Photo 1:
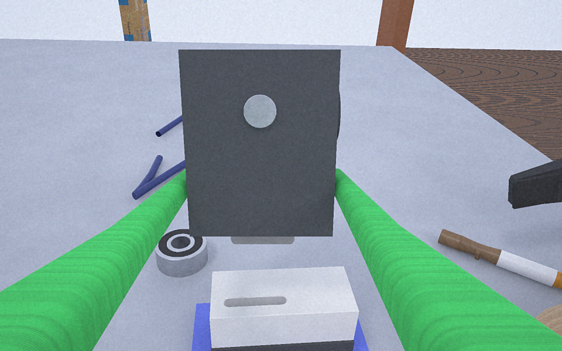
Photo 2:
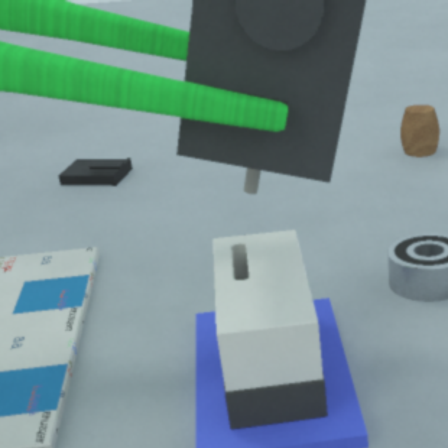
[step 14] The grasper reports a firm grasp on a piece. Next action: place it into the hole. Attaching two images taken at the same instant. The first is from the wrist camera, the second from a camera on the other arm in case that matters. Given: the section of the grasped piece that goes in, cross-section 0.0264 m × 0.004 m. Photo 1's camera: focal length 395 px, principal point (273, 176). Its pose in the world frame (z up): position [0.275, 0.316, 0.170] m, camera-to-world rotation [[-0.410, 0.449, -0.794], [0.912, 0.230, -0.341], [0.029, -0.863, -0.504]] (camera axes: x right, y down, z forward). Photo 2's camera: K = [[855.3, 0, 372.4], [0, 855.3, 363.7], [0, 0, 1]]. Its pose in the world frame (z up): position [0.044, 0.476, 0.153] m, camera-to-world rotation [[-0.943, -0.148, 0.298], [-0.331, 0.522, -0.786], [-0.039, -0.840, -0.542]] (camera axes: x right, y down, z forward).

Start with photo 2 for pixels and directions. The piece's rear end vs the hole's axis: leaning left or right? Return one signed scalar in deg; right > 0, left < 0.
15

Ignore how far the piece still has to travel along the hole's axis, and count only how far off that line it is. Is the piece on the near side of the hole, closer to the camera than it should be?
Yes

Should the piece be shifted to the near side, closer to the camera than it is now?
No

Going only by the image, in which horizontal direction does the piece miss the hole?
Rightward

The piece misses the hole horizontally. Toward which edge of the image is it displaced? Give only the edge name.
right

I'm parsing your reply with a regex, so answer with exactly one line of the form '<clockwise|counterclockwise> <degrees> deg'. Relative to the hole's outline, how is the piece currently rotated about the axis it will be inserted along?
clockwise 5 deg

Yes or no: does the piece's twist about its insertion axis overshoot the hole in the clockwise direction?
Yes
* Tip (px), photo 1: (262, 242)
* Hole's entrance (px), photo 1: (255, 300)
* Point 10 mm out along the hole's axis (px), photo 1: (255, 284)
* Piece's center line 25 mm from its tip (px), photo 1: (262, 184)
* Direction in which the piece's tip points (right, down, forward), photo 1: [0.00, 0.96, 0.27]
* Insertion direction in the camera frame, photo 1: [-0.03, 0.86, 0.50]
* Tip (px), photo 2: (251, 179)
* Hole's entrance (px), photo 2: (240, 260)
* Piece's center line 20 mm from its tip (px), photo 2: (262, 111)
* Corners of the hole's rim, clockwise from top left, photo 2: (230, 243), (245, 242), (249, 278), (234, 280)
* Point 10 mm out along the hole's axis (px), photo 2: (235, 230)
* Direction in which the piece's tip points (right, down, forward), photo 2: [-0.21, 0.85, 0.49]
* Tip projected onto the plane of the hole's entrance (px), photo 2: (261, 262)
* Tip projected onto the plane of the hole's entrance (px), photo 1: (261, 289)
